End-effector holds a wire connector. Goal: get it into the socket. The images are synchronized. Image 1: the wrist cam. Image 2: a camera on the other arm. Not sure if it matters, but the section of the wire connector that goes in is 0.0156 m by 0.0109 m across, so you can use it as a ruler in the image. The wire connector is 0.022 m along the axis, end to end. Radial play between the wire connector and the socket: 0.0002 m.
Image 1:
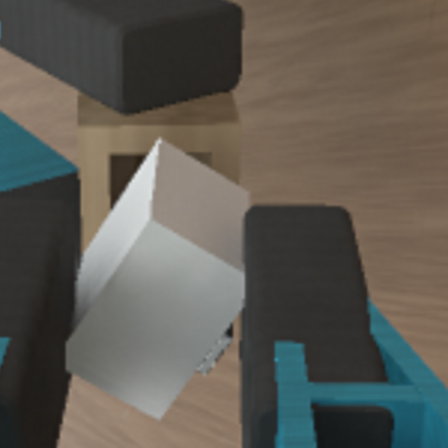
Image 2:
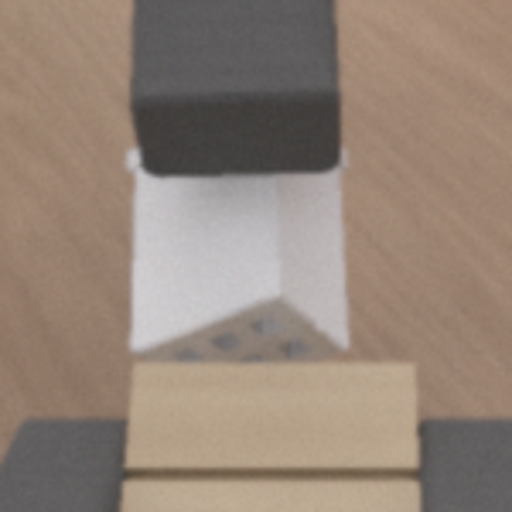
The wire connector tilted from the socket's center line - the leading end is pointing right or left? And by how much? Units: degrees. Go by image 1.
Right, 5°
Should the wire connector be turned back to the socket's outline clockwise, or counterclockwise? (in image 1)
counterclockwise
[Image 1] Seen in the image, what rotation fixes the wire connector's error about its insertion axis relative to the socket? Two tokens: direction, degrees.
anticlockwise 32
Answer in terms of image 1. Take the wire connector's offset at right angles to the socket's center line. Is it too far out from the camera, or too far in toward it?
Too far in toward the camera, 3 mm.
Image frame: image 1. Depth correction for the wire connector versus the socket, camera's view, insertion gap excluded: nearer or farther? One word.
farther
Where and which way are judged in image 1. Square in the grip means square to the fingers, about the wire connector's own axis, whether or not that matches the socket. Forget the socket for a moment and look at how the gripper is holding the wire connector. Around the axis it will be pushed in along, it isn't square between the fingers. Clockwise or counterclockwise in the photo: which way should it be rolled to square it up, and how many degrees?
counterclockwise, 32 degrees
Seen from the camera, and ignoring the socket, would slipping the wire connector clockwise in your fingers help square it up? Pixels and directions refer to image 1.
No
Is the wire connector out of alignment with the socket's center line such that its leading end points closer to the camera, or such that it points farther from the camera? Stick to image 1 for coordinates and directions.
Farther
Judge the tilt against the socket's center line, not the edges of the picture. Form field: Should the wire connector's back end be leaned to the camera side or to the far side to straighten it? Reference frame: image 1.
The back end should be leaned 3° to the far side.
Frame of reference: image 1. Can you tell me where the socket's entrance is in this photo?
(160, 219)
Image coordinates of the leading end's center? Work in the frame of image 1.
(165, 222)
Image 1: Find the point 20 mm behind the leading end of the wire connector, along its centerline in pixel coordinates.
(156, 312)
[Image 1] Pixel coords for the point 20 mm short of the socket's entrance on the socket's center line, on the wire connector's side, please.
(171, 308)
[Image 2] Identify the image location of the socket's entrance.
(278, 427)
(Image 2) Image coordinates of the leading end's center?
(240, 352)
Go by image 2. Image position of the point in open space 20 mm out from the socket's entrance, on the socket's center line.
(283, 248)
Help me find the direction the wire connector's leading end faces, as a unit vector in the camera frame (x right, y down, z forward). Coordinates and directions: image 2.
[0.04, 0.91, -0.41]
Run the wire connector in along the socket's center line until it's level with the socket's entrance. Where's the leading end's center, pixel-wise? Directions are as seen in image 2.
(237, 427)
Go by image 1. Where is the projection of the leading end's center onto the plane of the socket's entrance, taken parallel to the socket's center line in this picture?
(161, 190)
